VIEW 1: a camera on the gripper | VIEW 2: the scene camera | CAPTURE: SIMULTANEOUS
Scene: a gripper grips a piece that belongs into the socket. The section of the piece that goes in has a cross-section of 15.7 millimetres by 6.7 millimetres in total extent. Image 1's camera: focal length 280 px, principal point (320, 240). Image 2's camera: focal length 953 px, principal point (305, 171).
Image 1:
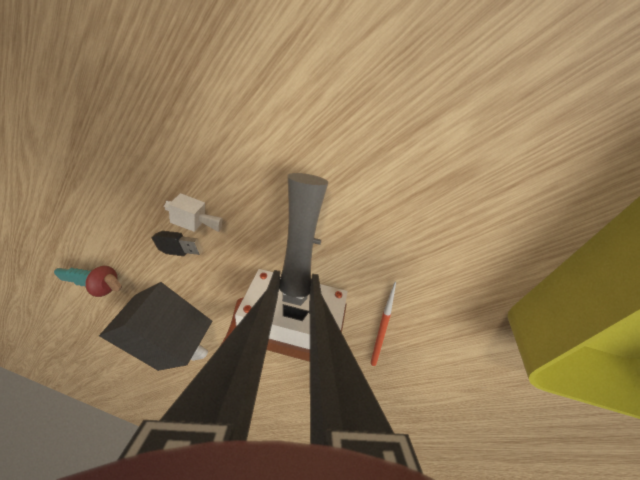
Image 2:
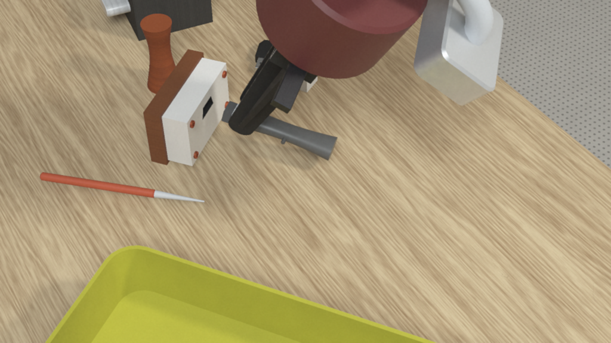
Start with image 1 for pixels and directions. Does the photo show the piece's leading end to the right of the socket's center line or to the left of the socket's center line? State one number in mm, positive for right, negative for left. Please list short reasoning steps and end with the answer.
Tip at (293, 300), socket at (294, 313)
Gap along the axis ≈ 12.5 mm
Pushed straight in, it lands at (291, 311)
Its miss has a component of 2.5 px left
Scale that way ≈ 1.61 px/mm
Offset = 2.5 / 1.61 = 1.6 mm
So: -1.6
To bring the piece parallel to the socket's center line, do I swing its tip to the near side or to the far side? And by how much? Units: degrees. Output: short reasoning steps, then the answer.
Tip at (293, 300)
50 mm back along its center line: (302, 226)
If it were straight, that would be at (299, 238)
The difference has a component of 12.9 px to the far side
At about 1.35 px/mm, that's 12.9 / 1.35 = 9.6 mm
Its rear end leans asin(9.6 / 50) = 11° that way, so its tip points to the near side
So: Far side, 11°
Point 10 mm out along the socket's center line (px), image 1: (295, 303)
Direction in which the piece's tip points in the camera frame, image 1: [-0.14, 0.84, 0.52]
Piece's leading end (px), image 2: (226, 109)
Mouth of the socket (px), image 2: (207, 106)
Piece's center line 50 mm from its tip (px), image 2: (297, 135)
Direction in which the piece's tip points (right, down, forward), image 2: [-0.93, -0.35, 0.08]
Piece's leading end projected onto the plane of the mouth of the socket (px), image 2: (208, 105)
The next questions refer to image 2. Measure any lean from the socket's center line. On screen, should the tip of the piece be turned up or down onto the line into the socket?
down
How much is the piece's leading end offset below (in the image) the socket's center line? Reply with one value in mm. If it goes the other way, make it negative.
-0.9
